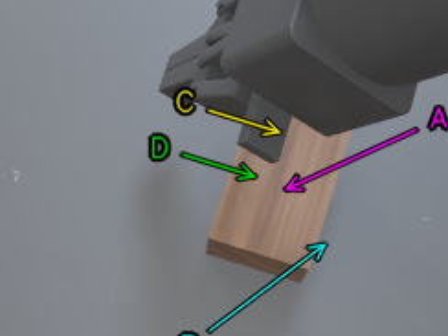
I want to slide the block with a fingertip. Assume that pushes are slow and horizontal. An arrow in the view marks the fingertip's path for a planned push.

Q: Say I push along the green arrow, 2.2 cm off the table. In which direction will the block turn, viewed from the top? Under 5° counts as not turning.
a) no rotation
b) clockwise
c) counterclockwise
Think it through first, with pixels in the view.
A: The push goes from (182, 154) to (254, 176).
In the view, it goes mostly right.
The center of mass is at (278, 191). Projected to the push's height, it's at (280, 184).
The push's line passes through the center of mass.
Pushing right, through the center of mass, slides it with almost no turn.
Answer: a
